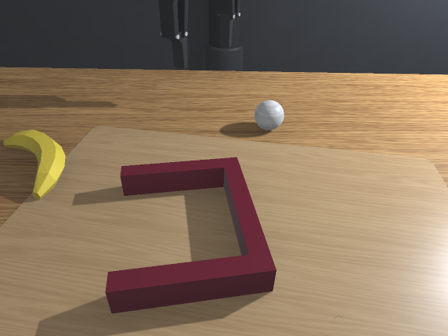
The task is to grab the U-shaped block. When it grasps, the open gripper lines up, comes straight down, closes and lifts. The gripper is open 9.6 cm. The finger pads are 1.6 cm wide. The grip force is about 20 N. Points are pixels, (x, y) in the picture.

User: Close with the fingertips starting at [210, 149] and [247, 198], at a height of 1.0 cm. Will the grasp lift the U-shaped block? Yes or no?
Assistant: No
